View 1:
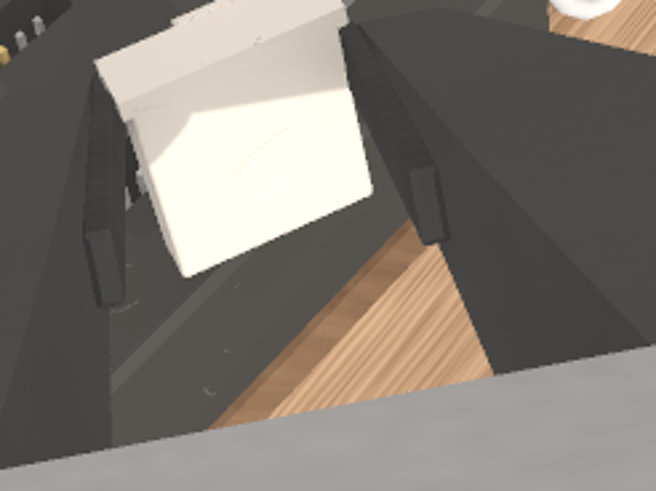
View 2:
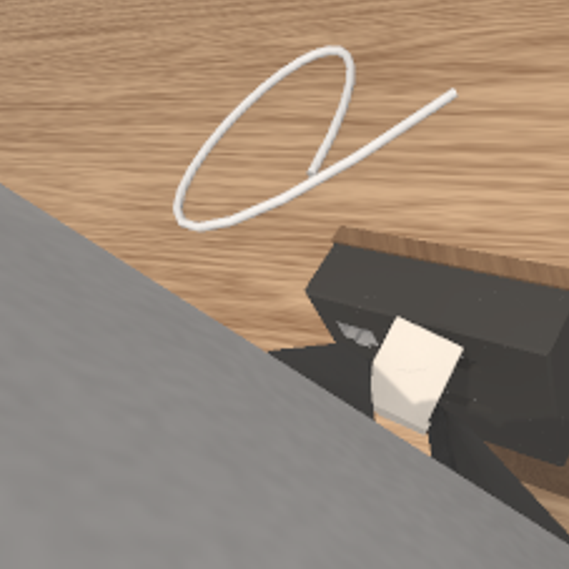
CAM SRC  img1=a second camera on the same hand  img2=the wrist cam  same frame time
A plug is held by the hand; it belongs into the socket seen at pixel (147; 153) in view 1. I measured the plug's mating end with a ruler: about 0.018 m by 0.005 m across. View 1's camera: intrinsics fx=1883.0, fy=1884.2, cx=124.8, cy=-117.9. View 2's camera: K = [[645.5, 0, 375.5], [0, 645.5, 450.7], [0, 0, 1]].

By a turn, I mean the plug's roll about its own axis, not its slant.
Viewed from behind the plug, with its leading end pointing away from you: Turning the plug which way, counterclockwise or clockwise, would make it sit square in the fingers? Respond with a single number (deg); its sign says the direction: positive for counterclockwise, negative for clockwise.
-14
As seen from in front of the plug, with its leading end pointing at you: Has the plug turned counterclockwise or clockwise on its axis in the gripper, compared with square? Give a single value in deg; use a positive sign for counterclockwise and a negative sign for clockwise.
-14
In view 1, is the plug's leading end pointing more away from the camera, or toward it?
away
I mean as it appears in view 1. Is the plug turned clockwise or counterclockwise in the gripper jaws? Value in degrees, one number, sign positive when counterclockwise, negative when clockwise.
+14
